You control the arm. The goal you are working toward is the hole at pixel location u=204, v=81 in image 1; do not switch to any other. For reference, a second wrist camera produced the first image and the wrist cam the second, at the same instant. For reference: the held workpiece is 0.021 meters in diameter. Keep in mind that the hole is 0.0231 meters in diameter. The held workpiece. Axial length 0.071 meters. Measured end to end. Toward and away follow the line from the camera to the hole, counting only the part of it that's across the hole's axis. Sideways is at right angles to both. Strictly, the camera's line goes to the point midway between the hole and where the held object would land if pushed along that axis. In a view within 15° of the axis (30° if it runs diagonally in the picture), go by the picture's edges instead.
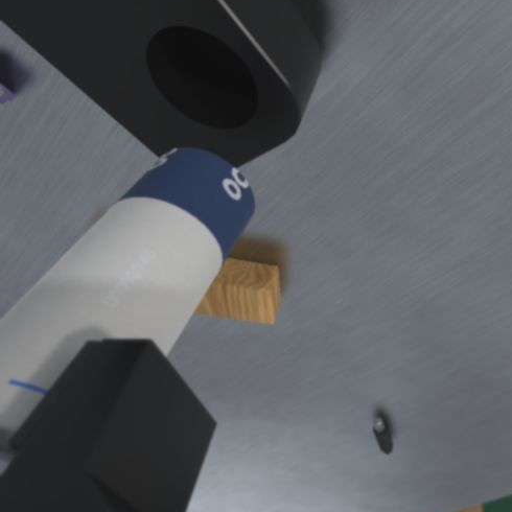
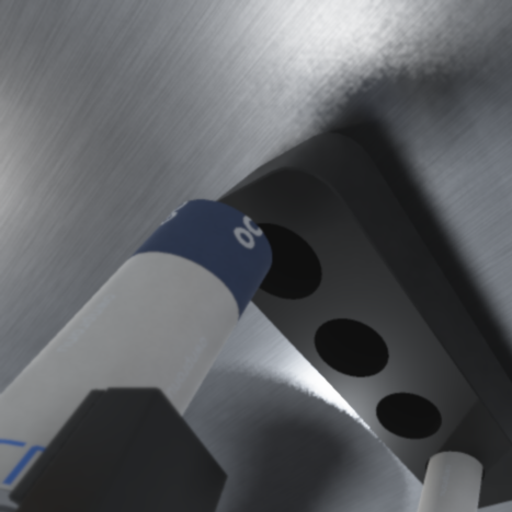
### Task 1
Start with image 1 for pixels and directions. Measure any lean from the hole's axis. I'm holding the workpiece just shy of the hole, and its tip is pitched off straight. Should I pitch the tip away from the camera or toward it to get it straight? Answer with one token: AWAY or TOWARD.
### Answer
TOWARD
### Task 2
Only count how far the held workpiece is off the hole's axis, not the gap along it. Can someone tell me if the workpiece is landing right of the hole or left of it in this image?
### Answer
It's landing right of it.
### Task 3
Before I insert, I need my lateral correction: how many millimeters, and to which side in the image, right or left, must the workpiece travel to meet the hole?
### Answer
11 mm, left
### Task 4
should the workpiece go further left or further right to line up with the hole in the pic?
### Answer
further left
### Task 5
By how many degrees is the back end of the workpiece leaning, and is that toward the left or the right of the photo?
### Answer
6°, toward the left.
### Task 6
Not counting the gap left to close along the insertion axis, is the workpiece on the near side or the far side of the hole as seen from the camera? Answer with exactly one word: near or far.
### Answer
far
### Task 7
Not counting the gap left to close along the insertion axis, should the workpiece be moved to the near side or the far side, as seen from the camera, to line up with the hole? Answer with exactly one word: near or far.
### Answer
near
